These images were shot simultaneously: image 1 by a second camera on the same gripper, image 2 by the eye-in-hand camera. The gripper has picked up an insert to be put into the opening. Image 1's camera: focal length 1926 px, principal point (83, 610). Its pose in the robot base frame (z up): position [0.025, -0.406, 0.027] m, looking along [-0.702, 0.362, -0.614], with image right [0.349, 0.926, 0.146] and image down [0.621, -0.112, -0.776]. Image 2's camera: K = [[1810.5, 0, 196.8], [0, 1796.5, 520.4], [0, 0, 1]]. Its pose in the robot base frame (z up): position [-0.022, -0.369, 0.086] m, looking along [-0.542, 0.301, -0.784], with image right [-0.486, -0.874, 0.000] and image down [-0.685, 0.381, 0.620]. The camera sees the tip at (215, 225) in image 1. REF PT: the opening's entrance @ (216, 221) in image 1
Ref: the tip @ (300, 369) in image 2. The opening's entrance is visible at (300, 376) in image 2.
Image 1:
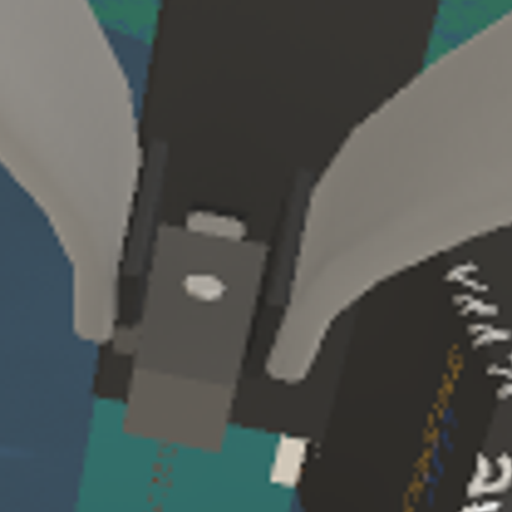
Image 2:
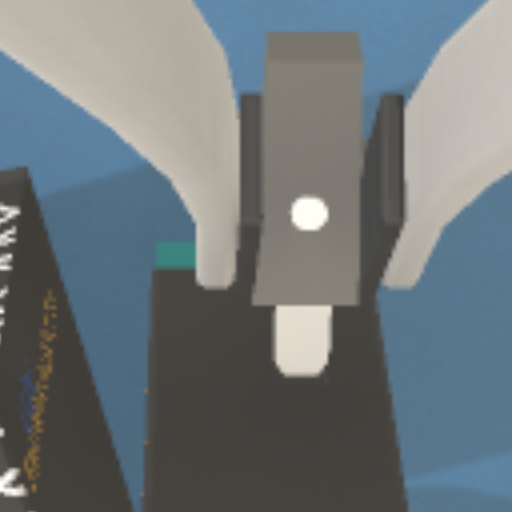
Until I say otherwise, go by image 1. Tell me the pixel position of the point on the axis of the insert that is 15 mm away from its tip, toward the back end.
(197, 312)
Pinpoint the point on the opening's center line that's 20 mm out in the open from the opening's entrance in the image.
(192, 340)
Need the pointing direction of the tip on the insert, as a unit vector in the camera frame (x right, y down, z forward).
[0.14, -0.60, 0.79]
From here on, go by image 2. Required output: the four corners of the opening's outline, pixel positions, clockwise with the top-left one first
(271, 367), (326, 367), (328, 385), (272, 385)
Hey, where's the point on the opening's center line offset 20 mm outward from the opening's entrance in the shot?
(308, 166)
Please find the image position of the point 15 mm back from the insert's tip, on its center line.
(306, 214)
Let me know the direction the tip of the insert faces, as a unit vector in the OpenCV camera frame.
[0.00, 0.78, 0.62]
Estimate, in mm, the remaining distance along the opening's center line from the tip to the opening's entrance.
0.7 mm
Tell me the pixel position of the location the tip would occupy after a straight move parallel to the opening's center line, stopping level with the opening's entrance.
(300, 376)
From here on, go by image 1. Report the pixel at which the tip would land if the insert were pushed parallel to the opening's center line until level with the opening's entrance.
(216, 221)
